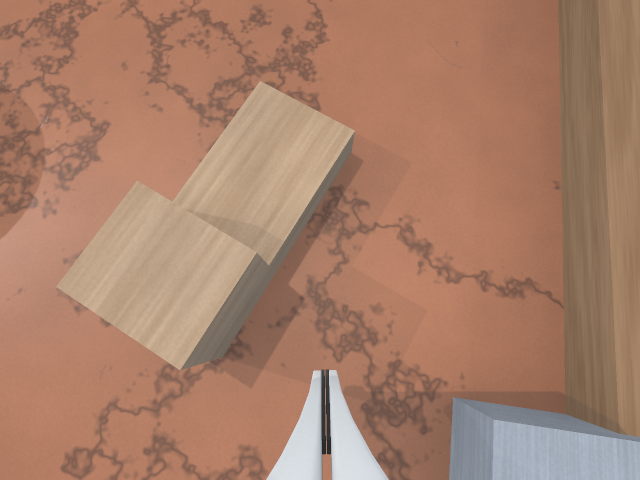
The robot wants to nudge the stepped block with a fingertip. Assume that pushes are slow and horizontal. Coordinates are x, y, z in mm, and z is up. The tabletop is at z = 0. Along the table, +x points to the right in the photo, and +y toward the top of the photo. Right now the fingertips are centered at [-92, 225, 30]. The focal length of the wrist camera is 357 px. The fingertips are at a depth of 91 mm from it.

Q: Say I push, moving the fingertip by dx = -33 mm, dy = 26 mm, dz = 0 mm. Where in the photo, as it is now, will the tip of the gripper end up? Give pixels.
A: [203, 276]

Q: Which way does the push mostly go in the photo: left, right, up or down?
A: left

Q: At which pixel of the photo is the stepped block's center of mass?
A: [222, 232]

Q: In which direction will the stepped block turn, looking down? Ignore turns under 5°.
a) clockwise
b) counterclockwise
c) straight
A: a
